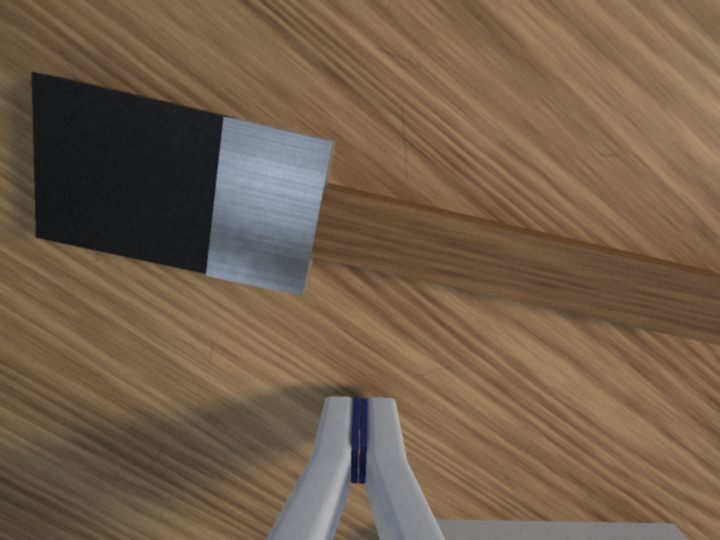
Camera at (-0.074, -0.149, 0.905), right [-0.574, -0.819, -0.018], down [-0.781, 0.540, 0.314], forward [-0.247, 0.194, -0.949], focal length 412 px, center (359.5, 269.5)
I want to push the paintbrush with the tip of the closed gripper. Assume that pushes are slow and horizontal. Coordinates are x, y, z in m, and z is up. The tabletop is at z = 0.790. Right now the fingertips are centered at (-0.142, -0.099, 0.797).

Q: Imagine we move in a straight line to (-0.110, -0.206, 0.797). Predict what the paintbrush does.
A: It slides, and turns counterclockwise by about 30° (seen from above).
